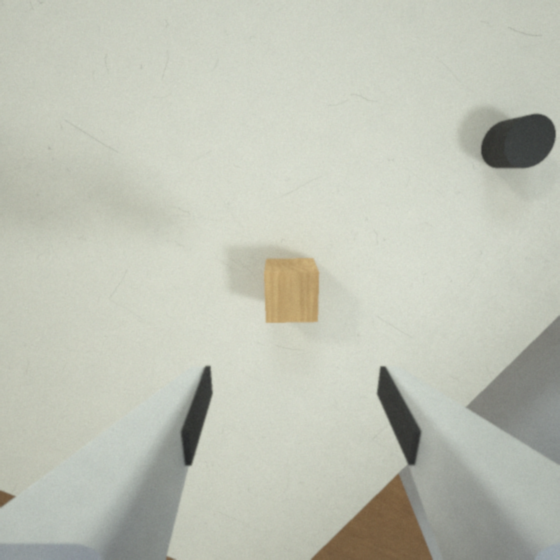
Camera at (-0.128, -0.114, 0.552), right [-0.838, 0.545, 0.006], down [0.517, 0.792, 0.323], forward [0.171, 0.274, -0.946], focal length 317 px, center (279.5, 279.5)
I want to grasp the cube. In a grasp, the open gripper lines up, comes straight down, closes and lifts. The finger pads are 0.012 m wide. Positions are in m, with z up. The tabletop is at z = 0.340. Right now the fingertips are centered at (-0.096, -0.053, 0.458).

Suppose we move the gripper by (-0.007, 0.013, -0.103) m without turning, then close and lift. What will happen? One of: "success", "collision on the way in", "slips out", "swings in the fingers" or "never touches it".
success

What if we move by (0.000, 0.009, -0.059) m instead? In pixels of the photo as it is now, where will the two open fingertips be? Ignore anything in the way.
(243, 322) and (352, 322)

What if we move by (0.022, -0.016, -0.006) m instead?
(141, 366) and (300, 366)
